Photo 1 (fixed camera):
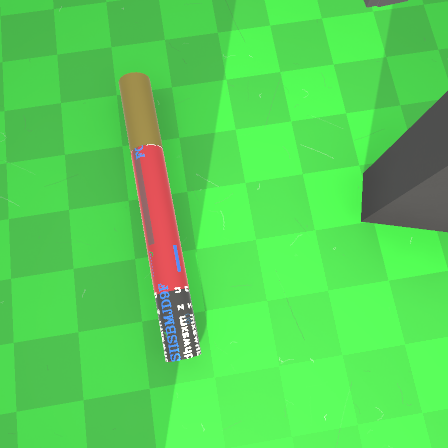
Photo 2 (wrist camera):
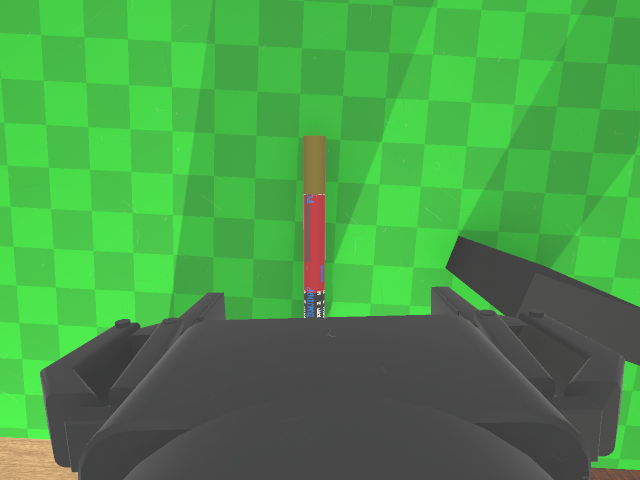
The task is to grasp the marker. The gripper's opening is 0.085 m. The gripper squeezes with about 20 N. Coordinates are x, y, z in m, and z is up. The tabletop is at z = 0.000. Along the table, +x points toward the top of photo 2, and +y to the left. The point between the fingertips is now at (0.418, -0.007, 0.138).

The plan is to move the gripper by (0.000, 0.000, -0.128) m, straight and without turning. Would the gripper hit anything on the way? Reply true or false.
false

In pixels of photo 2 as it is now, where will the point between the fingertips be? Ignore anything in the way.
(326, 248)

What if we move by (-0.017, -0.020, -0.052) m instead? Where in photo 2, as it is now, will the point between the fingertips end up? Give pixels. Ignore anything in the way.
(363, 306)

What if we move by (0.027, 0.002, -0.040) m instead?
(322, 228)

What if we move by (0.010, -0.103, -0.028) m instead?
(544, 267)

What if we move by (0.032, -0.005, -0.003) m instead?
(339, 227)

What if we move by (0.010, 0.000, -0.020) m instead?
(327, 270)

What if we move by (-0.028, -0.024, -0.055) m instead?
(369, 322)

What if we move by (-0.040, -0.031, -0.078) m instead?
(375, 326)

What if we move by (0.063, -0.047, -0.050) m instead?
(419, 154)
